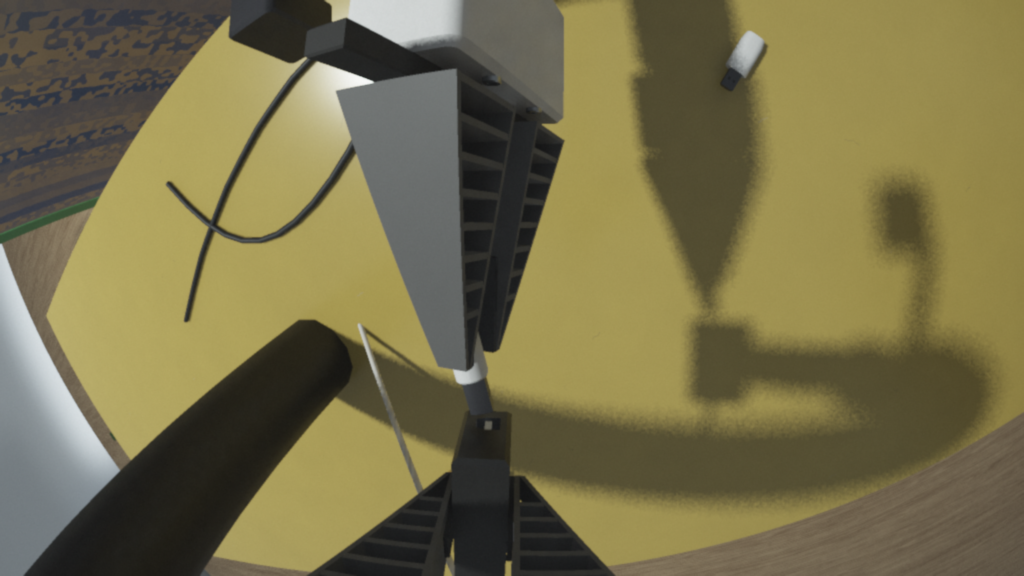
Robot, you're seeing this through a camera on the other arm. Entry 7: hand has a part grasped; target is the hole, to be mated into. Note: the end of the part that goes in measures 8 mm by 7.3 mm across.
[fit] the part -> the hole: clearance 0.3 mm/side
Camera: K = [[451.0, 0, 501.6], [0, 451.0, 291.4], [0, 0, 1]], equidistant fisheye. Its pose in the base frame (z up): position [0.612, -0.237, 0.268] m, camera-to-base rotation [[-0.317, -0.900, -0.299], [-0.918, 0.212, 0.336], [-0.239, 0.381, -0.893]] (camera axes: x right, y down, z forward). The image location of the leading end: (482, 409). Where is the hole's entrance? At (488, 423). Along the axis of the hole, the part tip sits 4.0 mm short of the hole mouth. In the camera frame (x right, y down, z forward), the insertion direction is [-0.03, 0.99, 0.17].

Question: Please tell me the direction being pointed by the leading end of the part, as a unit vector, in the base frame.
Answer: [-0.99, 0.04, 0.16]
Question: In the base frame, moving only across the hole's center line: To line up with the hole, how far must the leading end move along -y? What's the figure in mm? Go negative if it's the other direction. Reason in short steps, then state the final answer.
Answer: Move right ≈ 1.9 mm, along [-0.35, -0.90, -0.26]
Move to the far side ≈ -1.9 mm, along [-0.13, 0.32, -0.94]
y: 1.9 × -0.9 + -1.9 × 0.32 = -2.3 mm
So: 2.3
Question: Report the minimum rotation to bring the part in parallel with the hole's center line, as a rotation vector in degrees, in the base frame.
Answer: [-2, 4, -15]
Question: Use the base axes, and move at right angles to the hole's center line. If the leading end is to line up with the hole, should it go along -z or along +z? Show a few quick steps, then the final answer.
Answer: Move right ≈ 1.9 mm, along [-0.35, -0.90, -0.26]
Move to the far side ≈ -1.9 mm, along [-0.13, 0.32, -0.94]
z: 1.9 × -0.26 + -1.9 × -0.94 = 1.3 mm
So: +z
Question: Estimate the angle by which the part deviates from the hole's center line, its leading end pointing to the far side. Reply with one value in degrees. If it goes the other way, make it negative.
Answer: -1
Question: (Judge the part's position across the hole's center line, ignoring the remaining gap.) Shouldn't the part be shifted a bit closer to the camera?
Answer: Yes
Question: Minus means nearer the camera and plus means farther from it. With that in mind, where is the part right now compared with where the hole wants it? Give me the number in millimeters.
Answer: +1.9 mm
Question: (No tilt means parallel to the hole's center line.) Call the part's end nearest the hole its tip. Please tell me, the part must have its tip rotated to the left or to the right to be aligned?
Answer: To the left.
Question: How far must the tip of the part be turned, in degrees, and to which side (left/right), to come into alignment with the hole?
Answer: 15 degrees, left
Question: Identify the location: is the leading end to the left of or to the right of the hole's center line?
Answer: Left
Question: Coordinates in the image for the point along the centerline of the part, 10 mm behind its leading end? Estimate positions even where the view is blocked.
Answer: (474, 381)
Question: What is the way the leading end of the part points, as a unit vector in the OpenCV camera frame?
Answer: [0.24, 0.96, 0.16]
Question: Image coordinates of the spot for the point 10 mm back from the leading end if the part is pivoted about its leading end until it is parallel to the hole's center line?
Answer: (482, 380)
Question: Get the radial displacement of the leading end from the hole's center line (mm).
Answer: 2.7
